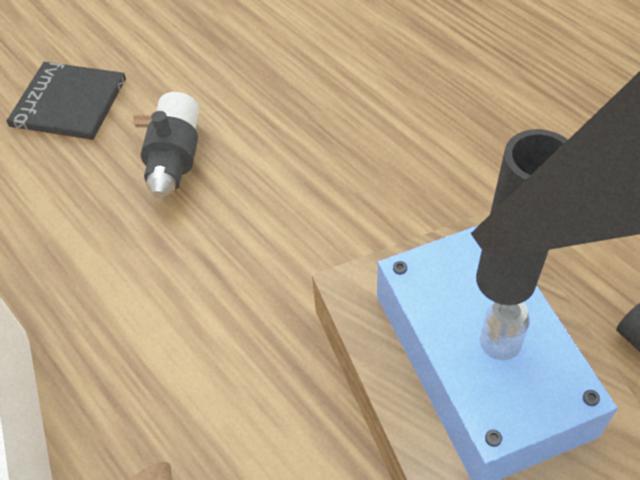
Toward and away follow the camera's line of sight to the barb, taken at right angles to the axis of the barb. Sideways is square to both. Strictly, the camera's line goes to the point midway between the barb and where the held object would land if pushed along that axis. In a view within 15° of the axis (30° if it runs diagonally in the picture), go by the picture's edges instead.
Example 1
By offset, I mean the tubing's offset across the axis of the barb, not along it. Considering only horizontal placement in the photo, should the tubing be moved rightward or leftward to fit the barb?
It should be moved rightward.
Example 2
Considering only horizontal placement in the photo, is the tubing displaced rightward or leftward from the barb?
It's displaced leftward.
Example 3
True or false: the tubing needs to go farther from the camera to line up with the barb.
False
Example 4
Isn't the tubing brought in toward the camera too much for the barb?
No
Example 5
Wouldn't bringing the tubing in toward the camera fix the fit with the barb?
Yes
